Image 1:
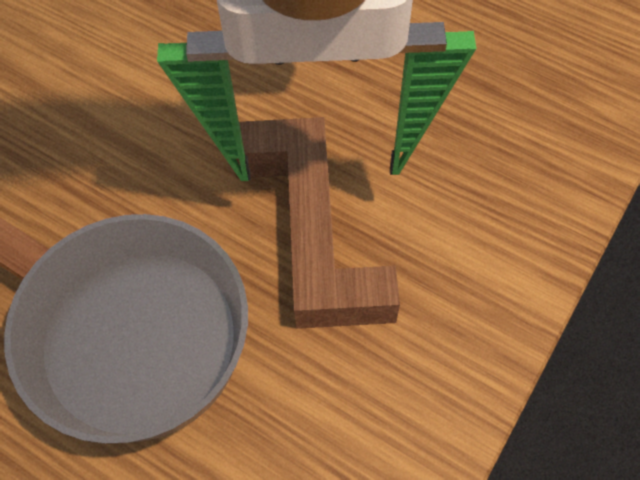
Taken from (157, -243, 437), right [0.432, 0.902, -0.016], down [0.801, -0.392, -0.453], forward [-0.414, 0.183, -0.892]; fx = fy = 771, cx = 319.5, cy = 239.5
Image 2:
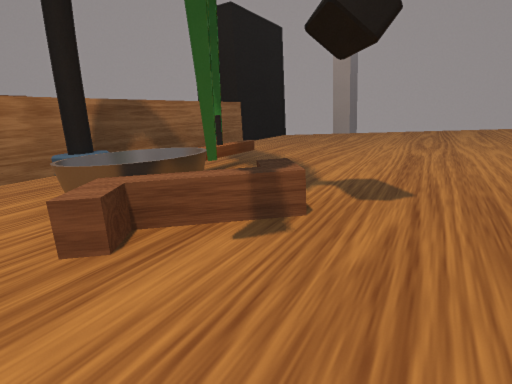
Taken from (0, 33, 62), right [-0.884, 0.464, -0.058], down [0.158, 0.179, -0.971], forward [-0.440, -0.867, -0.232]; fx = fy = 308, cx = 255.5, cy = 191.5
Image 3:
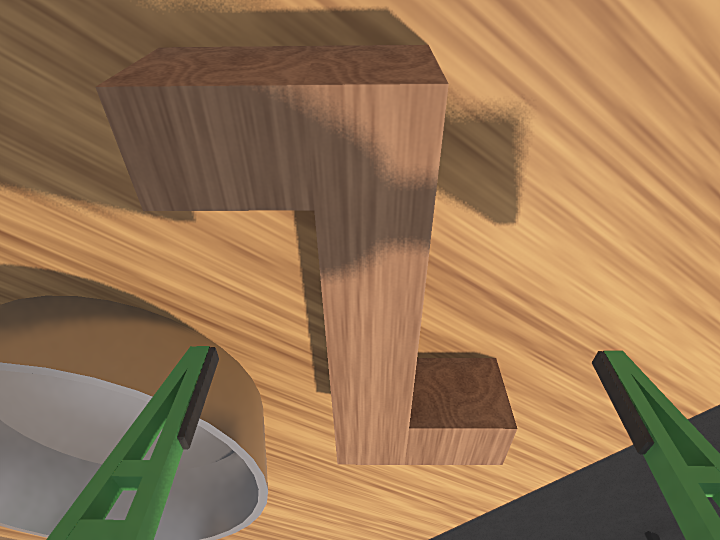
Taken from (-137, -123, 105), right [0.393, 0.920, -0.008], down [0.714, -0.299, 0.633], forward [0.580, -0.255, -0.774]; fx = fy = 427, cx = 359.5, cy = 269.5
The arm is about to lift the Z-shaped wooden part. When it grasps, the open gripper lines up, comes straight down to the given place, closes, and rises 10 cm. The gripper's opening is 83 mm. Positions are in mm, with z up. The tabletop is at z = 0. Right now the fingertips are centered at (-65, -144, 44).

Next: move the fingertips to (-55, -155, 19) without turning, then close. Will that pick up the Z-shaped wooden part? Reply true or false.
true
